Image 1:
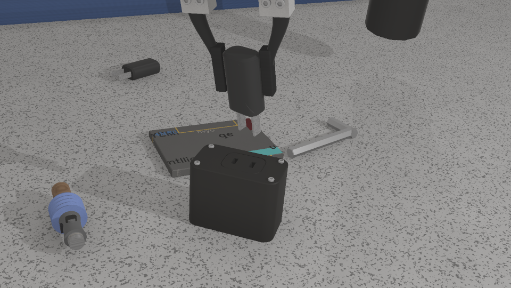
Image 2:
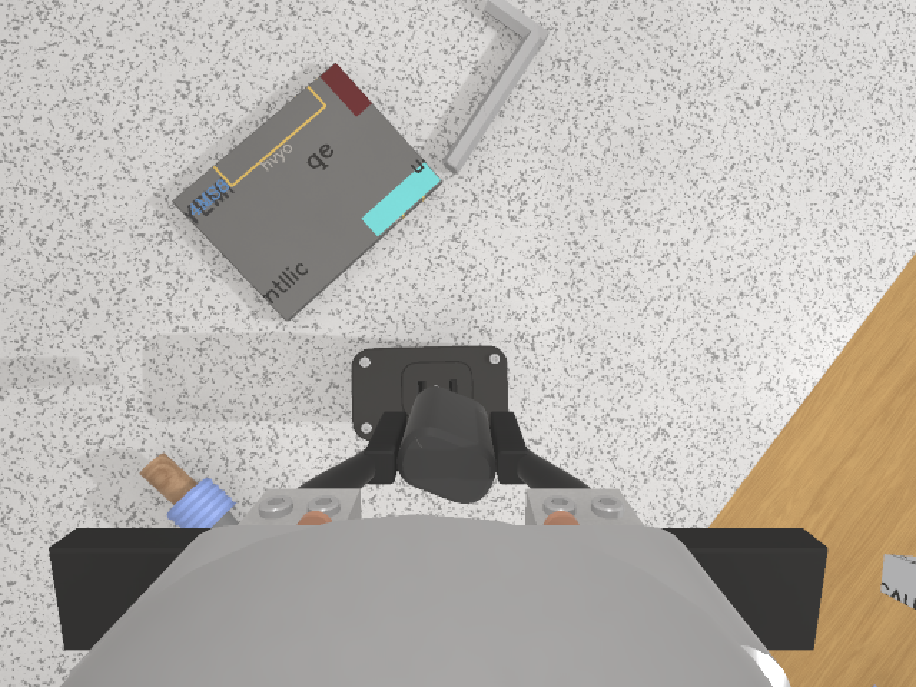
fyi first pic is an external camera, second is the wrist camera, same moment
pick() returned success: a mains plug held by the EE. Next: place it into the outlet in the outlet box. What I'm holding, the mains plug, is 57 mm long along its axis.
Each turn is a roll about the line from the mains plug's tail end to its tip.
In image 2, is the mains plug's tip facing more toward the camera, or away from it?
Away
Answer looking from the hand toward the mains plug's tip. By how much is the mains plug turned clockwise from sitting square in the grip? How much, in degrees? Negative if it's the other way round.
+22
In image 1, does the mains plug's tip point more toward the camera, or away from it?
Away
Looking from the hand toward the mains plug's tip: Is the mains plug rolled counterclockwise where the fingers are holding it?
No
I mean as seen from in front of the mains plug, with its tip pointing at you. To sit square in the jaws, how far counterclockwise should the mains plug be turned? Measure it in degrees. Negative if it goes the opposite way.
-22
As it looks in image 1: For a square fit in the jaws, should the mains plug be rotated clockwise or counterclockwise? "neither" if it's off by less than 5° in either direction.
Counterclockwise
